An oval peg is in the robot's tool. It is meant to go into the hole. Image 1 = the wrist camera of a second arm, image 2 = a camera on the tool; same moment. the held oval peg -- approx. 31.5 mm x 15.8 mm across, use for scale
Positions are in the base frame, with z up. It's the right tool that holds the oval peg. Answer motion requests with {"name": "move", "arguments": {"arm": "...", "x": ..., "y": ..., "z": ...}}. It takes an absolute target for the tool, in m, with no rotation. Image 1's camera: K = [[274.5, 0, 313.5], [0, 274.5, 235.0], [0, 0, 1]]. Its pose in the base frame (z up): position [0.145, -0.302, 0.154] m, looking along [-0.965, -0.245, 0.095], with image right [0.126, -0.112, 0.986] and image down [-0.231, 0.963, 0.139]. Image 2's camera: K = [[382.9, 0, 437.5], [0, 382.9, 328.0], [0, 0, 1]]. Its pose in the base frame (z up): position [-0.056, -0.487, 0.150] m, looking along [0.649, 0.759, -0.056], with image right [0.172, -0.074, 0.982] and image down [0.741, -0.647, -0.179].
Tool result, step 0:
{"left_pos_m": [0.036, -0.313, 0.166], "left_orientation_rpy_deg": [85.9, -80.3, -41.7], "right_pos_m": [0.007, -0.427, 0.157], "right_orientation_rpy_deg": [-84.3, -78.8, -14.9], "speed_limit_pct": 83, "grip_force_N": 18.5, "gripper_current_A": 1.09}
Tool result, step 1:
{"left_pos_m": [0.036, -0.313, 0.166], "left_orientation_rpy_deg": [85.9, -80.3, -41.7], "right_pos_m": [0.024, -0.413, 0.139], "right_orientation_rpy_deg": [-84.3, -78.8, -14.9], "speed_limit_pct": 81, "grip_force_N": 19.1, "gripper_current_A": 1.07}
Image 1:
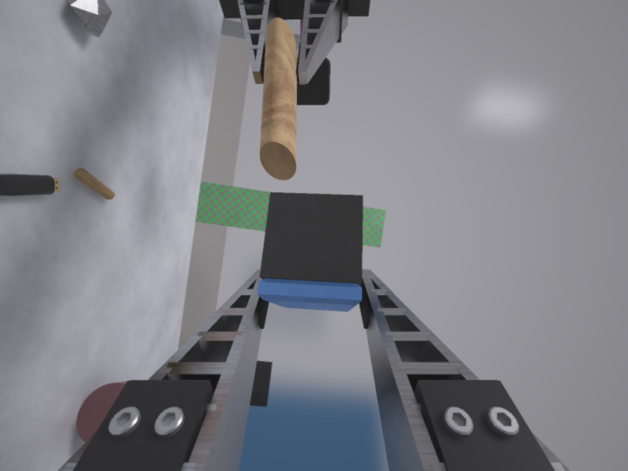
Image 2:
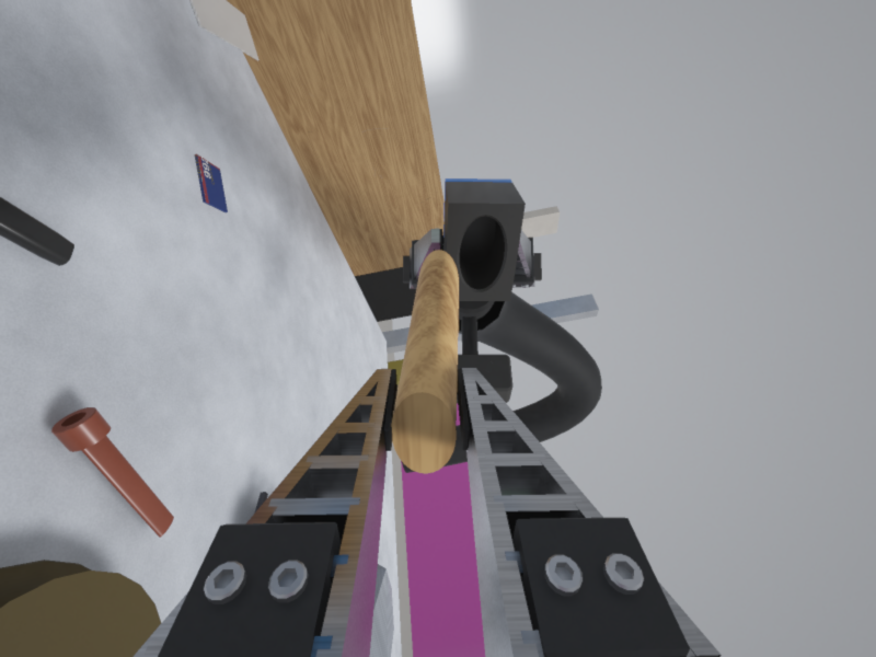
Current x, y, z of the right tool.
[0.024, -0.413, 0.139]

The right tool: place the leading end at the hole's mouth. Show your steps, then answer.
Now at [0.024, -0.413, 0.139]
Move by [0.006, 0.025, 0.021]
x: 0.024 + 0.006 = 0.030
y: -0.413 + 0.025 = -0.388
z: 0.139 + 0.021 = 0.160
Answer: {"name": "move", "arguments": {"arm": "right", "x": 0.030, "y": -0.388, "z": 0.160}}

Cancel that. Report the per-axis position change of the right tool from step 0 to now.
[0.017, 0.014, -0.018]
